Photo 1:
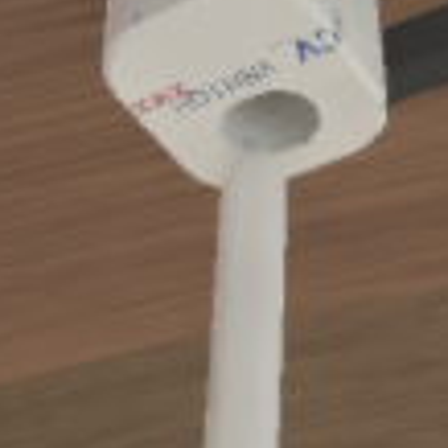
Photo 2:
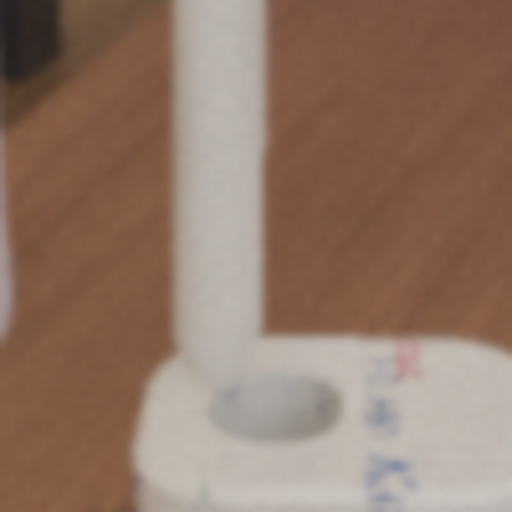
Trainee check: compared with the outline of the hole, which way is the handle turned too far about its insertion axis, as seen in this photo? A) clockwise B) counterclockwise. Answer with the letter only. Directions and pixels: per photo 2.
A
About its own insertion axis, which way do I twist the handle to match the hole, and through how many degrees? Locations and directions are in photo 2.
Counterclockwise, through 23.2 degrees.
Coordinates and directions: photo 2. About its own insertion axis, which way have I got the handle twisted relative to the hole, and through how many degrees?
Clockwise, through 23.2 degrees.
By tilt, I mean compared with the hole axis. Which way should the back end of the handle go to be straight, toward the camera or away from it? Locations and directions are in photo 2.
Toward the camera, by 2.1°.
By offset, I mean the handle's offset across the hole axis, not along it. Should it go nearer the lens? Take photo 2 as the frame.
Yes
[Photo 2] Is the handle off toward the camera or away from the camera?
away from the camera
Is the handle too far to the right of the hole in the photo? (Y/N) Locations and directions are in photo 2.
N
